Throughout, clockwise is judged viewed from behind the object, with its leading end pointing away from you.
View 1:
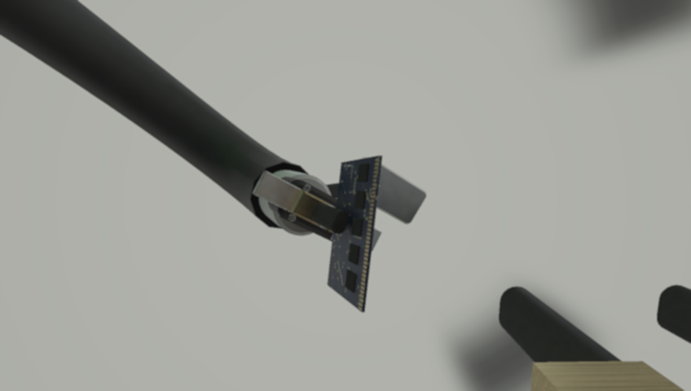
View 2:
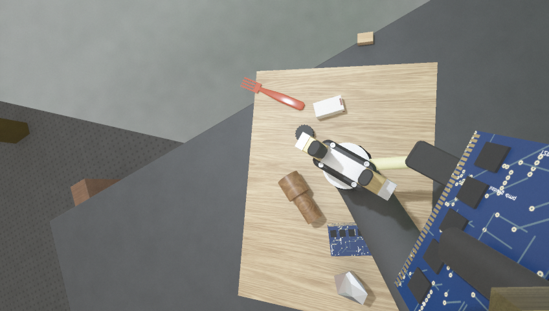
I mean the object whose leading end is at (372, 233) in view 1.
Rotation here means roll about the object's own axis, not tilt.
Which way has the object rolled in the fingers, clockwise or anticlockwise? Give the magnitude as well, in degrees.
Clockwise, 19.6 deg
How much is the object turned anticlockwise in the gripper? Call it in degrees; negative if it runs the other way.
-19.6
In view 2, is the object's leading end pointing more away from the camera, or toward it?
Away
